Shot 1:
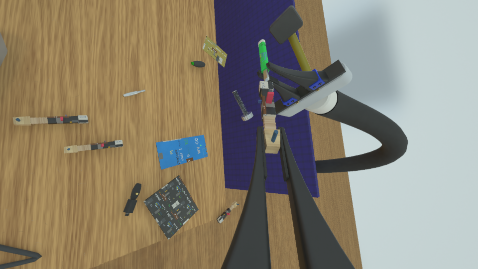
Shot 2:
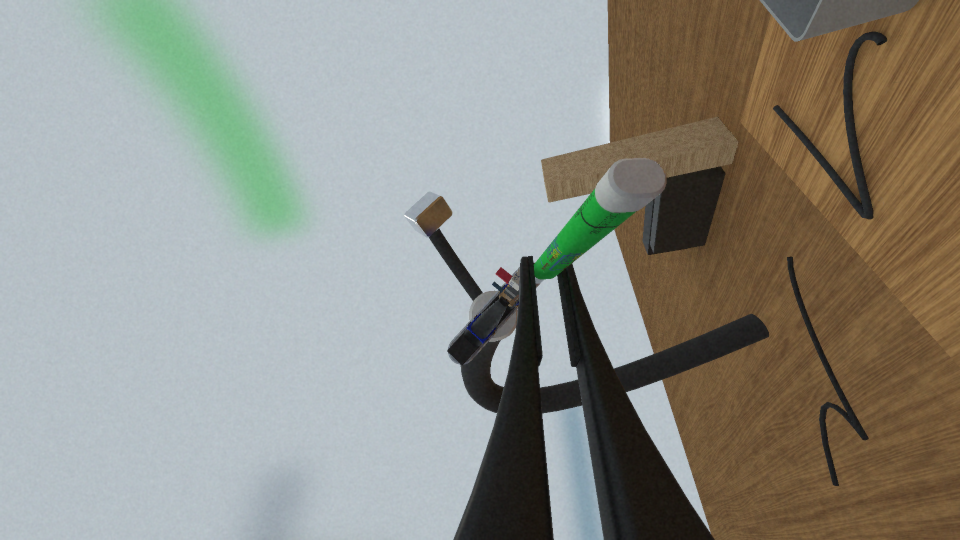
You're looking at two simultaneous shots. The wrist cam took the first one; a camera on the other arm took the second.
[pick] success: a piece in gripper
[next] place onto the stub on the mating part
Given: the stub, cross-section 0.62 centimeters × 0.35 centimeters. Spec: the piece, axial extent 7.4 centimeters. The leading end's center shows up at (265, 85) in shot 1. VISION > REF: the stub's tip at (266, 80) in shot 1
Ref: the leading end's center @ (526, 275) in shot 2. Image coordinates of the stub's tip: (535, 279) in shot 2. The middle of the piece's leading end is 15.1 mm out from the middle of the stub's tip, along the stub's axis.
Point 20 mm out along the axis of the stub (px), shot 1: (268, 92)
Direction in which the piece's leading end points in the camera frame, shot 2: [0.03, -0.21, -0.98]
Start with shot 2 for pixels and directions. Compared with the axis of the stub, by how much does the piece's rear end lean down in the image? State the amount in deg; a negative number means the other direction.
0
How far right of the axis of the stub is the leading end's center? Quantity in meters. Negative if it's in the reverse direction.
-0.0008
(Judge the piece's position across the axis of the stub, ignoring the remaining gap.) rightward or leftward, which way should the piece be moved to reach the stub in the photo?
rightward
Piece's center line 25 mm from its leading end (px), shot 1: (267, 102)
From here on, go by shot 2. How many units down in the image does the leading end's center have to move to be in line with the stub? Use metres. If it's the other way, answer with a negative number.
+0.0049
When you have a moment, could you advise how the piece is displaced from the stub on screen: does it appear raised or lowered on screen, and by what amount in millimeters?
Raised, 4.9 mm
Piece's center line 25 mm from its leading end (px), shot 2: (518, 284)
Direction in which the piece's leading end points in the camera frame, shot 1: [0.03, -0.77, 0.64]
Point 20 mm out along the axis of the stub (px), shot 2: (526, 288)
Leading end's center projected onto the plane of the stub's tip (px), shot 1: (264, 76)
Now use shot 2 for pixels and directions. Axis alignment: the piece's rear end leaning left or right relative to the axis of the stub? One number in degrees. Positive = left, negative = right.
0
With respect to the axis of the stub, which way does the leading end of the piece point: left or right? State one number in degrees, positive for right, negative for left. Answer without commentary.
0
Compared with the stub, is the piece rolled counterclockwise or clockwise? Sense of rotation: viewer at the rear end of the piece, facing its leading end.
Clockwise
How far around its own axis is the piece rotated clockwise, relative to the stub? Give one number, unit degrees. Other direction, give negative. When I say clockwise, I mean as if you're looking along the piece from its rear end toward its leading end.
+46
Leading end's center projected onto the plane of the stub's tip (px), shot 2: (532, 268)
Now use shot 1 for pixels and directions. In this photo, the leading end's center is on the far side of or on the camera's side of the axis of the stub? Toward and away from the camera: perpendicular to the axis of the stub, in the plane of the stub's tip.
Camera's side
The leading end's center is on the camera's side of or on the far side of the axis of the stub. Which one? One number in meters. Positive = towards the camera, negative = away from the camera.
+0.0046
